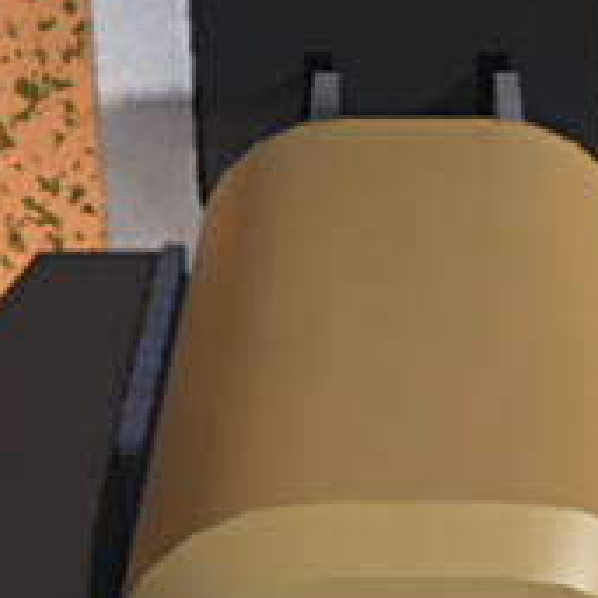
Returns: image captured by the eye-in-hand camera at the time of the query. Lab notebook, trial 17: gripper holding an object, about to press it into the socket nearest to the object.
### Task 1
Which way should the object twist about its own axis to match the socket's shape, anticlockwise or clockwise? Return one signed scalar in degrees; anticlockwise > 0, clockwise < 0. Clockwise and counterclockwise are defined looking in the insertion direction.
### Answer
0

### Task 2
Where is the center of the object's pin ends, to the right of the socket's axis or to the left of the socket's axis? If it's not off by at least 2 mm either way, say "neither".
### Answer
neither

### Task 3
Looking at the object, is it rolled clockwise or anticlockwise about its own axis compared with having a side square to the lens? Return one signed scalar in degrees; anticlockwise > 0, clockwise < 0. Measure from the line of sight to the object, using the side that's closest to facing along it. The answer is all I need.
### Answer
0

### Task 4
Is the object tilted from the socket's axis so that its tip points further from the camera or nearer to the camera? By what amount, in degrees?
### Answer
0°
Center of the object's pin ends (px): [416, 110]
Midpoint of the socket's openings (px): [403, 97]
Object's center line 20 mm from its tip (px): [416, 284]
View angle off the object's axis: 31°
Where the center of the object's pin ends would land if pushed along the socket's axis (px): [416, 97]
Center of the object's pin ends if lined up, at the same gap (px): [403, 110]
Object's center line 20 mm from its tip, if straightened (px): [416, 284]
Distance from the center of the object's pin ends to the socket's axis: 1 mm
